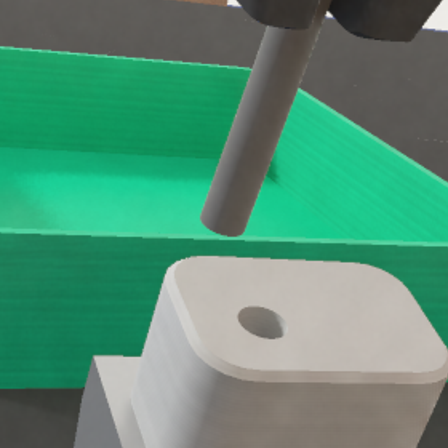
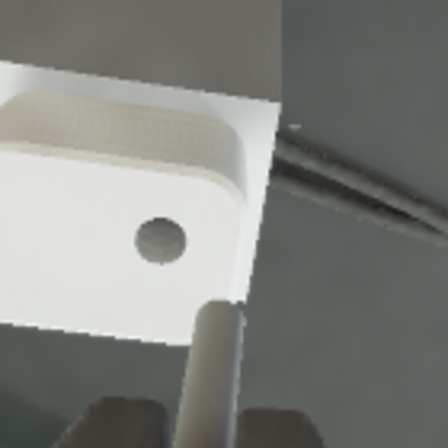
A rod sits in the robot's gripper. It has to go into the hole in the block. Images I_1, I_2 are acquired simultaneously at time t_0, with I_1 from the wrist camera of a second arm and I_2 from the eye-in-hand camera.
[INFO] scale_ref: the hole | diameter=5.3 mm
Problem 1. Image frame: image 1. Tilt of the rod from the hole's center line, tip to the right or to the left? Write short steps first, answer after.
Tip at (222, 223)
20 mm back along its center line: (288, 42)
If it were straight, that would be at (278, 42)
The difference has a component of 9.0 px to the right
At about 11.02 px/mm, that's 9.0 / 11.02 = 0.8 mm
Its tail end leans asin(0.8 / 20) = 2° that way, so its tip points to the left
=> left
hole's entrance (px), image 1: (262, 322)
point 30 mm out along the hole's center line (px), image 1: (352, 64)
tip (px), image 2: (219, 320)
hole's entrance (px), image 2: (160, 241)
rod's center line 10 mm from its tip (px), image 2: (212, 378)
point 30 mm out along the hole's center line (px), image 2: (137, 408)
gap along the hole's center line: 10.3 mm
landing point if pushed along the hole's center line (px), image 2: (220, 271)
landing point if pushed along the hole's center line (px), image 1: (196, 305)
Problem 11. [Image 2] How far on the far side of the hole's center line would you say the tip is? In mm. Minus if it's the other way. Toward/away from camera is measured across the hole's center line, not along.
2.9
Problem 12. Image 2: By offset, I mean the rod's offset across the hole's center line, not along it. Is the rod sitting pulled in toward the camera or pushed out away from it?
Pushed out away from the camera, 2.9 mm.
